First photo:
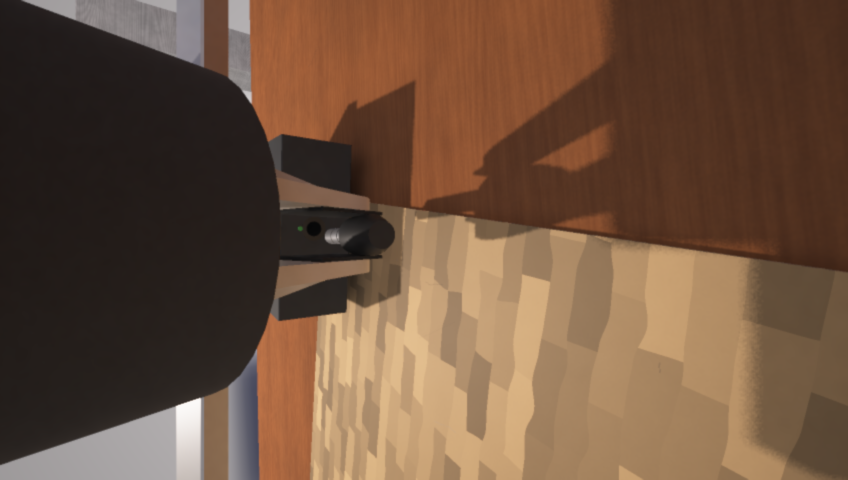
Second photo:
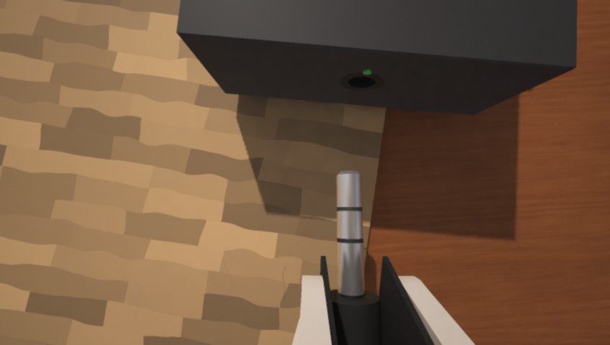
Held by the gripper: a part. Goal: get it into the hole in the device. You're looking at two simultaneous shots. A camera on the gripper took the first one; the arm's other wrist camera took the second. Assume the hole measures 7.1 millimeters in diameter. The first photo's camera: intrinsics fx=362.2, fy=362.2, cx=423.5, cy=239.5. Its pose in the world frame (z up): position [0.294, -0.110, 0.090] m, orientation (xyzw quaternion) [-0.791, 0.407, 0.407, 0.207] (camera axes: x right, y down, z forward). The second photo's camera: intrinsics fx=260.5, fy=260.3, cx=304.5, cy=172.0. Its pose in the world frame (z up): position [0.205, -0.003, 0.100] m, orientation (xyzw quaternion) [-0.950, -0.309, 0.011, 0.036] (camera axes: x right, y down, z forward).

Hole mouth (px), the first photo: (313, 228)
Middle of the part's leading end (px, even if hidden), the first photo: (331, 236)
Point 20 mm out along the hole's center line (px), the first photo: (329, 231)
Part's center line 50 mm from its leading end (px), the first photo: (380, 234)
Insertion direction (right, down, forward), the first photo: [-0.58, -0.08, 0.81]
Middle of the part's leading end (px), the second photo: (348, 172)
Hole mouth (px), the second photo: (361, 82)
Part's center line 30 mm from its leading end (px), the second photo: (351, 296)
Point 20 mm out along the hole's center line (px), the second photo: (356, 156)
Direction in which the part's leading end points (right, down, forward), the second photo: [0.01, -0.99, 0.17]
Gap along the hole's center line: 24.3 mm
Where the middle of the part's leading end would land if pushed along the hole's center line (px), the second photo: (355, 80)
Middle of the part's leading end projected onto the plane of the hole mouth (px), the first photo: (312, 232)

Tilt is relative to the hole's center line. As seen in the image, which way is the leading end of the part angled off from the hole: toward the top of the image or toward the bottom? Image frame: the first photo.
bottom

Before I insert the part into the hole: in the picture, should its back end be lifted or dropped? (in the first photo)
Dropped

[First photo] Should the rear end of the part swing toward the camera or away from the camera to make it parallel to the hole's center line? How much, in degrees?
Away, 6°

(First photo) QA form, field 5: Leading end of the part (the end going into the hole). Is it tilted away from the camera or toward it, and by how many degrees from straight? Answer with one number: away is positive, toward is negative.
6°

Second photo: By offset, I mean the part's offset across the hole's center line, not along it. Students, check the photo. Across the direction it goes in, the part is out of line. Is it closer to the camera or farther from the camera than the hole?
Closer

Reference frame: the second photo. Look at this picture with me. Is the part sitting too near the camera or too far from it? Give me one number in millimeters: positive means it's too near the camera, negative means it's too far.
+0.9 mm
